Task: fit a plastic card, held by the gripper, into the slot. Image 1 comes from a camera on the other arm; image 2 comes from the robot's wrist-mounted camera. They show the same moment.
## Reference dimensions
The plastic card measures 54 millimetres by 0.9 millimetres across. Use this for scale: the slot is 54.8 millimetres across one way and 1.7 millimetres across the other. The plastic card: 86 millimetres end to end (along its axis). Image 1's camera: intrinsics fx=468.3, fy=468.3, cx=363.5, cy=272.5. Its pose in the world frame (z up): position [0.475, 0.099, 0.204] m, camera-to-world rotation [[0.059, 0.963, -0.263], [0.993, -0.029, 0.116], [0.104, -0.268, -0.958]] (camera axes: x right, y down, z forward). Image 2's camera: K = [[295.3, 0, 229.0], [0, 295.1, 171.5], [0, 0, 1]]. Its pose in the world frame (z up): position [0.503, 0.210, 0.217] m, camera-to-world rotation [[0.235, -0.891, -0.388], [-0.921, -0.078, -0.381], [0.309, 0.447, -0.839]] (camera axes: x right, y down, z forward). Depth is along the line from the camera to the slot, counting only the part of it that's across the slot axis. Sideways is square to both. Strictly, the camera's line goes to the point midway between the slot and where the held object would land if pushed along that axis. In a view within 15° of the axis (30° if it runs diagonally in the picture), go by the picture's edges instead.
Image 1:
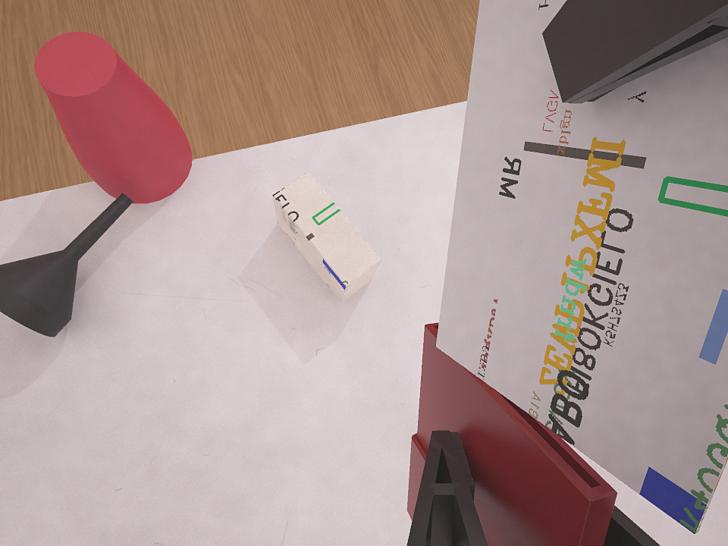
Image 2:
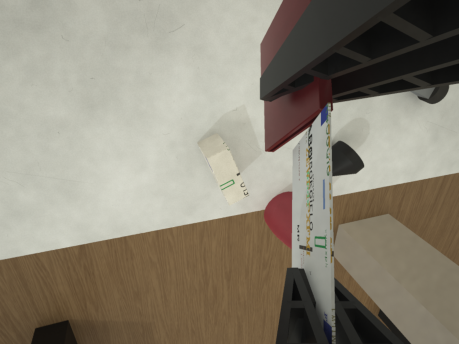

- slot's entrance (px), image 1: x=495, y=385
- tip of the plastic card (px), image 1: x=533, y=416
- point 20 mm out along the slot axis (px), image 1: x=508, y=295
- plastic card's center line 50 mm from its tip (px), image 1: x=598, y=119
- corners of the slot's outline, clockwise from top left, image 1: x=434, y=327, x=440, y=326, x=597, y=482, x=588, y=484
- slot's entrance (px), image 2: x=291, y=135
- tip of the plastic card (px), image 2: x=307, y=131
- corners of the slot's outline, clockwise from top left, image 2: x=269, y=150, x=320, y=112, x=325, y=113, x=272, y=151
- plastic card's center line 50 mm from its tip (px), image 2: x=307, y=262
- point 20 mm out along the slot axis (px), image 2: x=293, y=180
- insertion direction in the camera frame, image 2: [0.01, -0.98, 0.19]
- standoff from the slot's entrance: 2.2 mm
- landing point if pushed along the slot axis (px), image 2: x=307, y=126
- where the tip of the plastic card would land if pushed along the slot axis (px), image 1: x=531, y=426
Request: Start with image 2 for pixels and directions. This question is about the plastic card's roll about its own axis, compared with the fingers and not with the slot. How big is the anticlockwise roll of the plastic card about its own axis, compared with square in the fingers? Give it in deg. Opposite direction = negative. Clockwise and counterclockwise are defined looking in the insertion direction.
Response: 0
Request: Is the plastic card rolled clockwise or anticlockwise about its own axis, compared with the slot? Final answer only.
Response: anticlockwise
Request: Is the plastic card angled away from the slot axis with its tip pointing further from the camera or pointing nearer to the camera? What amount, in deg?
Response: further, 1°
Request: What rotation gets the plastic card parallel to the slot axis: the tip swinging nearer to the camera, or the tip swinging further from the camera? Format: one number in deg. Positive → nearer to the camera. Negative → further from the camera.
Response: +1
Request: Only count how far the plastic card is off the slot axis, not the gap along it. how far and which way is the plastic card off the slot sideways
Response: 6.3 mm right
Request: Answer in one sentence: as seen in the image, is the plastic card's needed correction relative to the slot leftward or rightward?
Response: Its needed correction is leftward.
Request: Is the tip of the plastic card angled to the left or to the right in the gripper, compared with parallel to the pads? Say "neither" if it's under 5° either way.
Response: neither
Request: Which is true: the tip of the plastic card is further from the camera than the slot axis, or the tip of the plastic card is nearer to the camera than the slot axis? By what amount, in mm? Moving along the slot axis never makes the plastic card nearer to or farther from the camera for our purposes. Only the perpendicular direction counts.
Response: nearer, 11.1 mm
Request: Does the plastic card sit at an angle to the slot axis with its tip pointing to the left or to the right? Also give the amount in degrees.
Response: right, 2°
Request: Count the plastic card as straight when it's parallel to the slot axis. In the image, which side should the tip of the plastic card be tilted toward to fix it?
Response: Left
